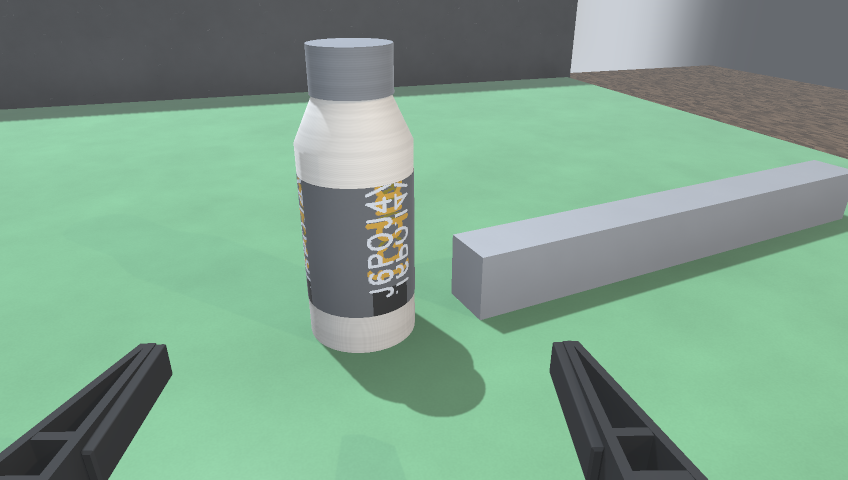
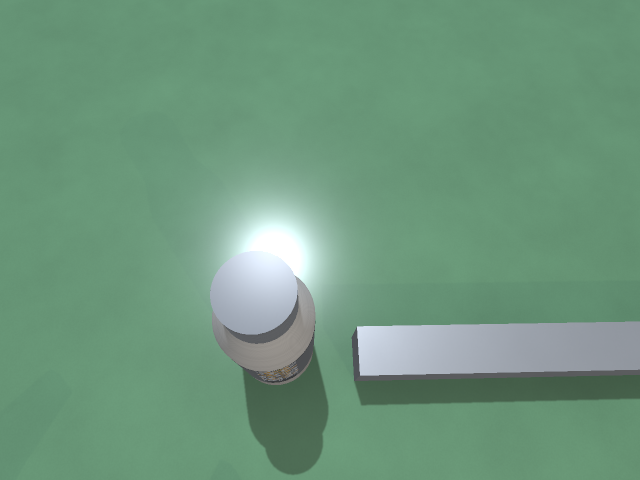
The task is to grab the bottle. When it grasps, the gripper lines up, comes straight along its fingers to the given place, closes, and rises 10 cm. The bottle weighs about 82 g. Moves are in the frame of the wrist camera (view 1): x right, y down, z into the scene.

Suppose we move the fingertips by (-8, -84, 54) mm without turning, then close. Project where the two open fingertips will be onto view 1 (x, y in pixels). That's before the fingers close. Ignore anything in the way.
(220, 57) and (488, 57)

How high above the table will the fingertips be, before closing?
101 mm

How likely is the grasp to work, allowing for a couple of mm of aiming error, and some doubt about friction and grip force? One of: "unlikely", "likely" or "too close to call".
likely

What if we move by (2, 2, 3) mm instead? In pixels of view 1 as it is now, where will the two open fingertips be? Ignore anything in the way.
(187, 366) and (557, 363)

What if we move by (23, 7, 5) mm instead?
(277, 386) and (642, 383)

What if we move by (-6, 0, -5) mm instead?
(131, 363) and (526, 360)

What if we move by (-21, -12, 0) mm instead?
(75, 306) and (456, 304)
